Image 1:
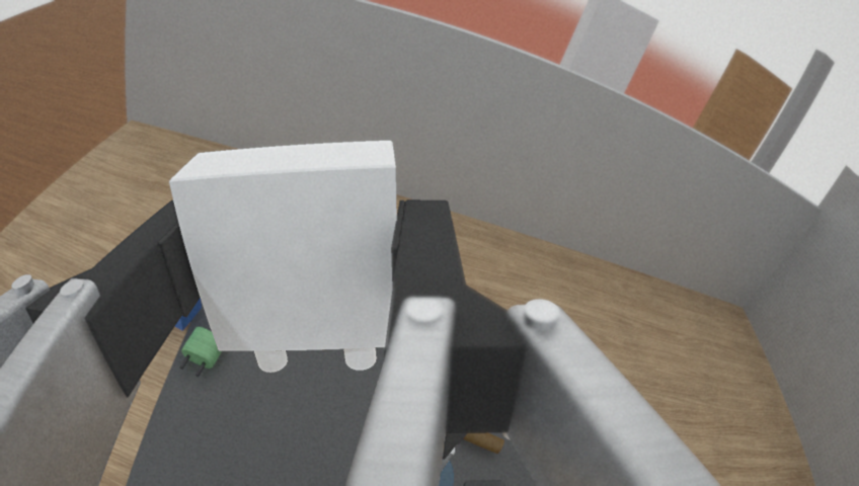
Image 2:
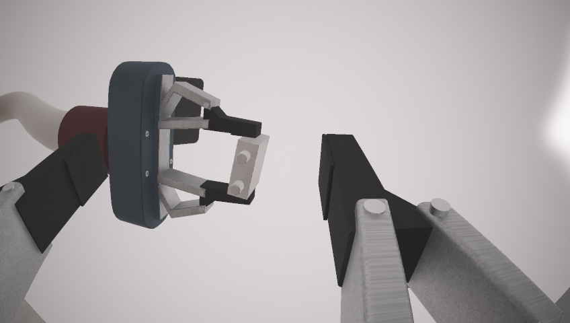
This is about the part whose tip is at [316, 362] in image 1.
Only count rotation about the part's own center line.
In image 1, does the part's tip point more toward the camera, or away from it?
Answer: away
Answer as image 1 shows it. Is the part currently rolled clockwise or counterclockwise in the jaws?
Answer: counterclockwise
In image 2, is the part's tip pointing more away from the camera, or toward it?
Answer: toward
